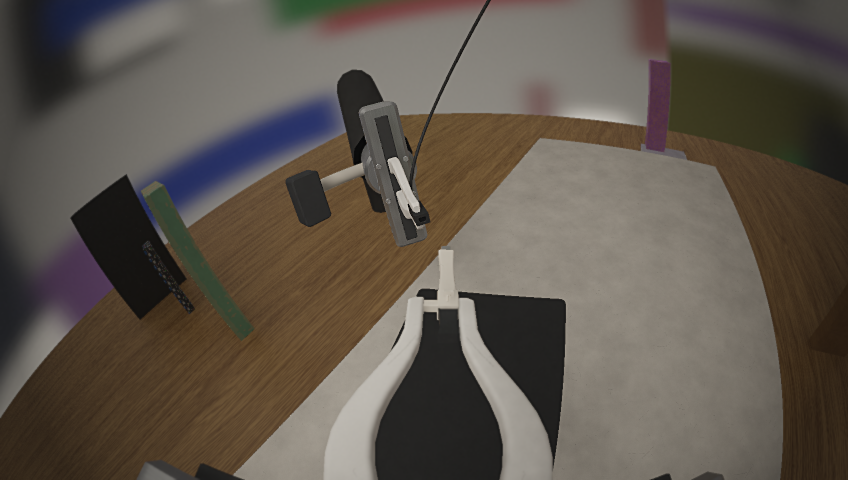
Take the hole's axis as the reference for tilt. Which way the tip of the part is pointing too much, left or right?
It points too much to the right.

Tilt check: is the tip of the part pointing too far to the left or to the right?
right

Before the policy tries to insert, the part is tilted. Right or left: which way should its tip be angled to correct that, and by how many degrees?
Left, 16.6 degrees

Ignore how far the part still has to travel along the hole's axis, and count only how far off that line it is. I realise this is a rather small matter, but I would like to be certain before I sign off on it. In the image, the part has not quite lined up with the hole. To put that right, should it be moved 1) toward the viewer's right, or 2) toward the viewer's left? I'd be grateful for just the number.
2

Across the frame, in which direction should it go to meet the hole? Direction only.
left
